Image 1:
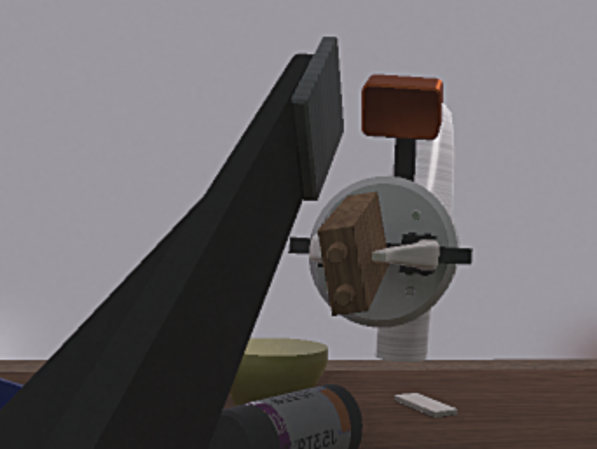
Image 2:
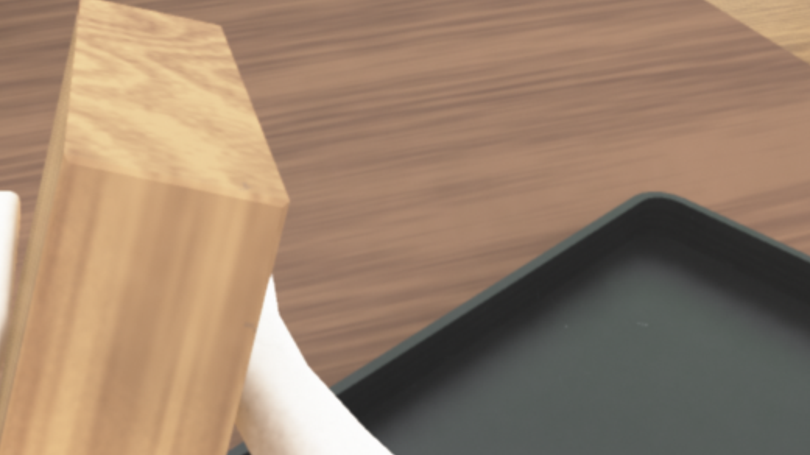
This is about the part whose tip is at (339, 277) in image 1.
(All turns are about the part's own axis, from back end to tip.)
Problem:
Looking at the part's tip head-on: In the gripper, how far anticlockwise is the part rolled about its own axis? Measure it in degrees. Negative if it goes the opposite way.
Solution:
12.2
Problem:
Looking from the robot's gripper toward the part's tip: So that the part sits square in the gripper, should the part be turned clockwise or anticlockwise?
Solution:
Anticlockwise
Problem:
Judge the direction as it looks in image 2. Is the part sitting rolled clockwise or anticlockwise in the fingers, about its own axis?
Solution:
Clockwise
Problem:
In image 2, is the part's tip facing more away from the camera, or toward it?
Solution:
Away
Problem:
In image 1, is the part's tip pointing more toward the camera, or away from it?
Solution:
Toward
